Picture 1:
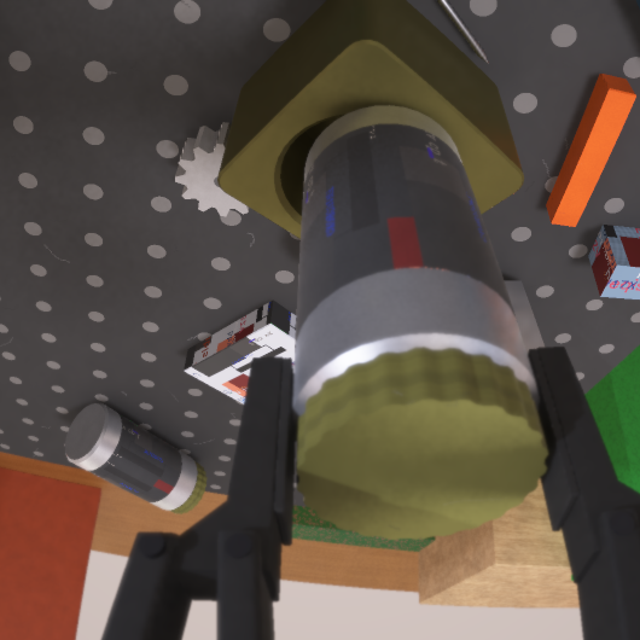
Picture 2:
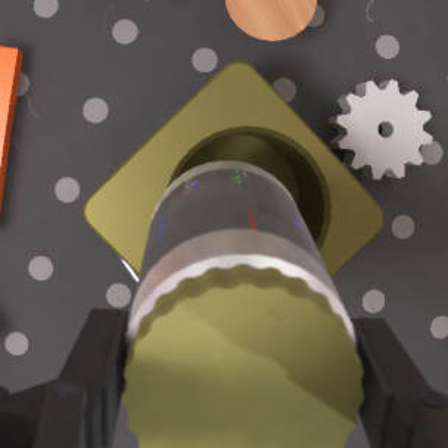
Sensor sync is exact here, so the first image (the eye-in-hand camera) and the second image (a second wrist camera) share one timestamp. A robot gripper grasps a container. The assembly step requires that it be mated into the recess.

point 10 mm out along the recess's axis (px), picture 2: (252, 213)
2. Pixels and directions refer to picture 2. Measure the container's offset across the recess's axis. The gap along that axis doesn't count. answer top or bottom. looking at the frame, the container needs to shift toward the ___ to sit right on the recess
top
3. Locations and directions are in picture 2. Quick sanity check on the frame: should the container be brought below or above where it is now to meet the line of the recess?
Above
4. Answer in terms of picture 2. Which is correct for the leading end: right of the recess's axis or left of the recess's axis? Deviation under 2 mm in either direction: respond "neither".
left
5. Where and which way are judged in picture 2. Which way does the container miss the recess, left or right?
left
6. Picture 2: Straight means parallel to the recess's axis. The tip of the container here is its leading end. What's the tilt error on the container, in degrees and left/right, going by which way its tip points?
3° right
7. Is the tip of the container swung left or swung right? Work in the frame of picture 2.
It's swung right.
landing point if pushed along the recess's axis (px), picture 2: (225, 232)
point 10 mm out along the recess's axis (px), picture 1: (359, 203)
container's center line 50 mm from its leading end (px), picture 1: (396, 266)
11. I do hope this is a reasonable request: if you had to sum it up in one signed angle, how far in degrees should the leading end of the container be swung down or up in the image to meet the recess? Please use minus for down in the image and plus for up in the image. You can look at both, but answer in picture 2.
-10°
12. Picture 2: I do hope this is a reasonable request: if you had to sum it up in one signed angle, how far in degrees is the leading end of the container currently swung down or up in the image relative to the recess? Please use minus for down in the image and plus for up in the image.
+10°
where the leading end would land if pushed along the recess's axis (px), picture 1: (382, 166)
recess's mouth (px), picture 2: (248, 210)
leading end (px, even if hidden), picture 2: (226, 233)
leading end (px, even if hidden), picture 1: (383, 174)
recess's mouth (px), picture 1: (359, 183)
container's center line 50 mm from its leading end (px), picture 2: (231, 283)
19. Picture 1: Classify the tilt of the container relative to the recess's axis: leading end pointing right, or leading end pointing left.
left
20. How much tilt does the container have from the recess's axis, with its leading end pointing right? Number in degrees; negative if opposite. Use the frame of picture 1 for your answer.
-3
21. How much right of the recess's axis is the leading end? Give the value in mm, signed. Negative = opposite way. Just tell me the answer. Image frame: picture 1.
8.0
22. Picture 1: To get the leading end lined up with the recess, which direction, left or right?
left
